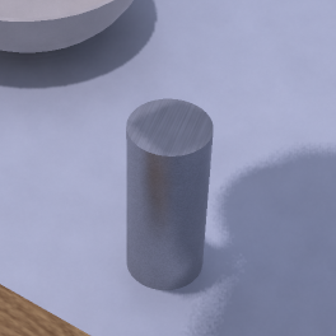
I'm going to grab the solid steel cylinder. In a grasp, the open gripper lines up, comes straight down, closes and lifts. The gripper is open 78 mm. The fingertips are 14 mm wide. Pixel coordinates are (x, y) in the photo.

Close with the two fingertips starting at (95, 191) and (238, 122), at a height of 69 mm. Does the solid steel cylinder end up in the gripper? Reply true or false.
true
